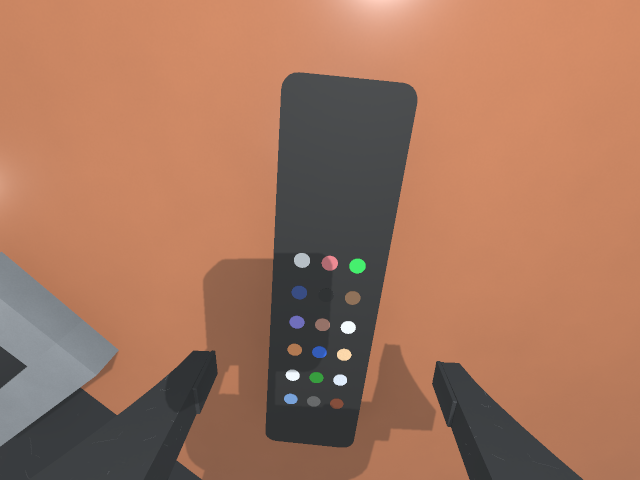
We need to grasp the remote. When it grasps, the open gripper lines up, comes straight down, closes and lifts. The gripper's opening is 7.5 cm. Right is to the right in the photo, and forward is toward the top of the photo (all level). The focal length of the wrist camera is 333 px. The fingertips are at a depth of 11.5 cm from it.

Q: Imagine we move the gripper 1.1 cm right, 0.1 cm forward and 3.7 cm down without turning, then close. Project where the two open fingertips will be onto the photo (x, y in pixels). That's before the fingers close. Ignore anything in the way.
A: (266, 302) and (435, 309)

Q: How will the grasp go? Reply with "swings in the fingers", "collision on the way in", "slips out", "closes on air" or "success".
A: closes on air

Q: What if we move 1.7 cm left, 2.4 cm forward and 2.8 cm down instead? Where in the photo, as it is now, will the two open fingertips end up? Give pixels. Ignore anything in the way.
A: (192, 262) and (379, 269)

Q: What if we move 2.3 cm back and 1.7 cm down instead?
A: (236, 375) and (415, 384)

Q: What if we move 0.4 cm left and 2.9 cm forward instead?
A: (194, 288) and (434, 298)

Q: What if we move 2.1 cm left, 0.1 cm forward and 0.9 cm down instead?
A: (167, 341) and (369, 350)

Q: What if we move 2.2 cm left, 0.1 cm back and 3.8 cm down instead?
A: (197, 302) and (361, 309)
